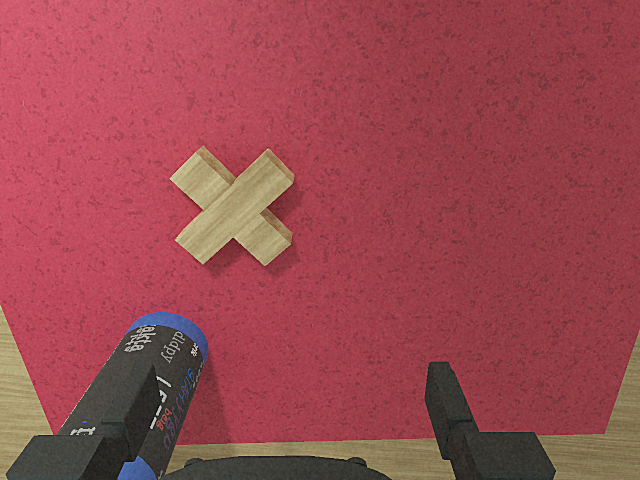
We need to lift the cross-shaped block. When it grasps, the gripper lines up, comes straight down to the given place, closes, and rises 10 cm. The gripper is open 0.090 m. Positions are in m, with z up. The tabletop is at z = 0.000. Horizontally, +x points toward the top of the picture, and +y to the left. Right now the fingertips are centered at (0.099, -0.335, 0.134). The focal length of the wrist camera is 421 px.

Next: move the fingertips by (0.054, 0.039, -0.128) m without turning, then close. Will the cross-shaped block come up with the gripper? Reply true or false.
false

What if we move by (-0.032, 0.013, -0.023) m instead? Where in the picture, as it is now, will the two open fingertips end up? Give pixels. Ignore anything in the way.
(158, 402) and (374, 401)

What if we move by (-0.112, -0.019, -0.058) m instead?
(258, 460) and (415, 459)

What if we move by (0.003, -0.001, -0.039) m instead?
(192, 309) and (406, 308)

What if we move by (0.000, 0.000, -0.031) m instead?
(185, 327) and (408, 325)
